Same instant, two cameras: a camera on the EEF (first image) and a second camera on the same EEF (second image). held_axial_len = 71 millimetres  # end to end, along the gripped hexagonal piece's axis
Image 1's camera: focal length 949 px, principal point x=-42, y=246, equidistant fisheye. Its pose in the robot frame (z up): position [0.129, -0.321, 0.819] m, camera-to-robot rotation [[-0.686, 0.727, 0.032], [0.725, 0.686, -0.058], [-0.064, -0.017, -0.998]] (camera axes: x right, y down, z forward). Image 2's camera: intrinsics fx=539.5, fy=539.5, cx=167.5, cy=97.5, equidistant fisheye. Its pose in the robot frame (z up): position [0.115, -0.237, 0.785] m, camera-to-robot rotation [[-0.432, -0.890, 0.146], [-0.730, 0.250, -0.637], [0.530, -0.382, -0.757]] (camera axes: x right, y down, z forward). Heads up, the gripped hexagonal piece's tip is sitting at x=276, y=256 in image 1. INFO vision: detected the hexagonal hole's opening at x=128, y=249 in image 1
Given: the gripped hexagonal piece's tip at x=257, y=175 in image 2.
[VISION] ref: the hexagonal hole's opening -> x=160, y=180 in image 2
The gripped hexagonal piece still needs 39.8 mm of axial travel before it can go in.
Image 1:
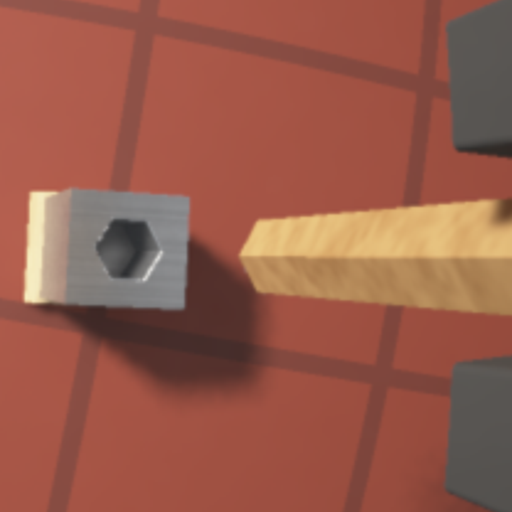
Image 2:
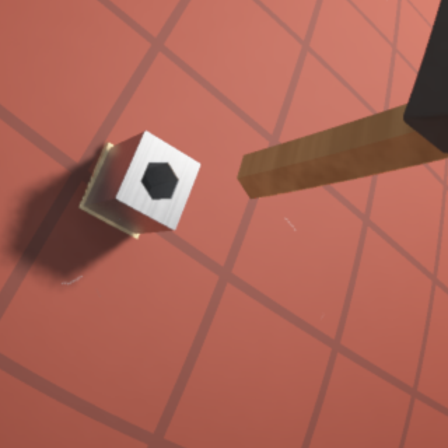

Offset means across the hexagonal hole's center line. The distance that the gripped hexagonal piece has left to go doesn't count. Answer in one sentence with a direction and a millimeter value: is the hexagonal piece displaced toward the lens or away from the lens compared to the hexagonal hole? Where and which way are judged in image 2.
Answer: It is displaced 4.1 mm toward the lens.

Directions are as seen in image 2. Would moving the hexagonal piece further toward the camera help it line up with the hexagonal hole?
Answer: No

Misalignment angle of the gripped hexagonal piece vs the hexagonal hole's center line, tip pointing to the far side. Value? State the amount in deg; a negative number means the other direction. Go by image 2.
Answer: 0

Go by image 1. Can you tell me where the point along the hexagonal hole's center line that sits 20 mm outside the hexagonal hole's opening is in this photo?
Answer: x=170, y=248

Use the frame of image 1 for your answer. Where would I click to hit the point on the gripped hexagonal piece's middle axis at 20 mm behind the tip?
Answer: x=368, y=256

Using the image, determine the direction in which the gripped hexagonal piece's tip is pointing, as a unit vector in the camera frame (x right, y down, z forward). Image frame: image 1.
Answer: [-0.09, 0.01, 1.00]

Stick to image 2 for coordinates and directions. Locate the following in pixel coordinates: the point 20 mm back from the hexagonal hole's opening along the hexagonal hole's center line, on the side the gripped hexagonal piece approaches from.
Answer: x=206, y=167

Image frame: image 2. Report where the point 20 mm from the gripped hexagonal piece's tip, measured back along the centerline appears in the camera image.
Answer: x=344, y=154

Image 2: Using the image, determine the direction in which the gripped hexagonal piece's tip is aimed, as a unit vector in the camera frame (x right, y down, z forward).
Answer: [-0.48, 0.26, 0.84]

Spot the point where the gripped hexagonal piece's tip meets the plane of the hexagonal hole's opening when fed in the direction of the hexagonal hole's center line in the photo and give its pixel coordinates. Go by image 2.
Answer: x=149, y=200

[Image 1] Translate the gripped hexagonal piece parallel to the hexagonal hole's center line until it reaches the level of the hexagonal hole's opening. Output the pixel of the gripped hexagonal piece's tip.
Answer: x=164, y=255
